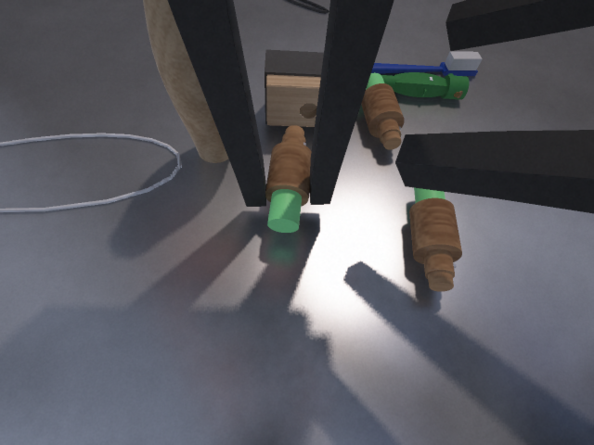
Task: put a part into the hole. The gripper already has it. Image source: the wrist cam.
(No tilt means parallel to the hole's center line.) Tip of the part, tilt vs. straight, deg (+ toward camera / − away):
5°
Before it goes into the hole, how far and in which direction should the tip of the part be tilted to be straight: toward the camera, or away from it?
5° away from the camera
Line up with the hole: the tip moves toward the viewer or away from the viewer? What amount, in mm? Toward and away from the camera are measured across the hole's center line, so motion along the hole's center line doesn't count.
away, 2.4 mm
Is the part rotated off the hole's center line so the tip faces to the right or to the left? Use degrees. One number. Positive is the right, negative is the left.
6
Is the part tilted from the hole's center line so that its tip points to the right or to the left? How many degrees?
right, 6°
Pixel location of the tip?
[295, 131]
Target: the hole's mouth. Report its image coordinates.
[308, 111]
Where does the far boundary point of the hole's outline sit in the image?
[308, 118]
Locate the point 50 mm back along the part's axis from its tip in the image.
[284, 214]
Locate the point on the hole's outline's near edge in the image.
[308, 103]
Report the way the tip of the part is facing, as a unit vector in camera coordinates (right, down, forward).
[0.10, -0.88, 0.47]
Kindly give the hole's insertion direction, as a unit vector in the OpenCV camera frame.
[-0.01, -0.84, 0.55]
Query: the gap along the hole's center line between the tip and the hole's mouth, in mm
18.7 mm
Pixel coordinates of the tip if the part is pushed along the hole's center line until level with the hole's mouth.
[294, 108]
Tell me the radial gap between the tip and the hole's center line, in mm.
8.2 mm
